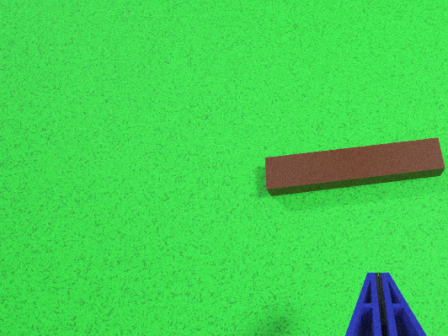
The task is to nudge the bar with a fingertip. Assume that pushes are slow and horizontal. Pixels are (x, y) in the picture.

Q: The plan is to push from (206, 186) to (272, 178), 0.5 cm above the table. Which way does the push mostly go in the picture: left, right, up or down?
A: right

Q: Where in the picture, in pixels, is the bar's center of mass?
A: (354, 166)

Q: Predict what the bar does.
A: It slides along with almost no turn.
